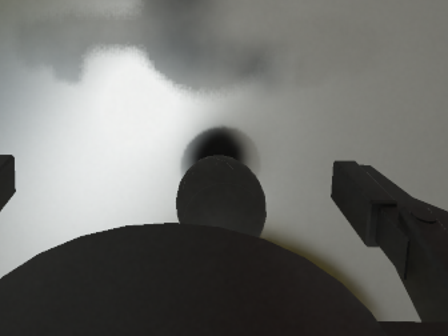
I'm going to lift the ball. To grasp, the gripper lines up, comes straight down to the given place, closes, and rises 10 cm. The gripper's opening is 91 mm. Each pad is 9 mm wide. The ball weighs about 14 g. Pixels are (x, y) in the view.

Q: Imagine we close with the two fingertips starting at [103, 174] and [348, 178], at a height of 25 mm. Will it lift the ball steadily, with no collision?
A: No
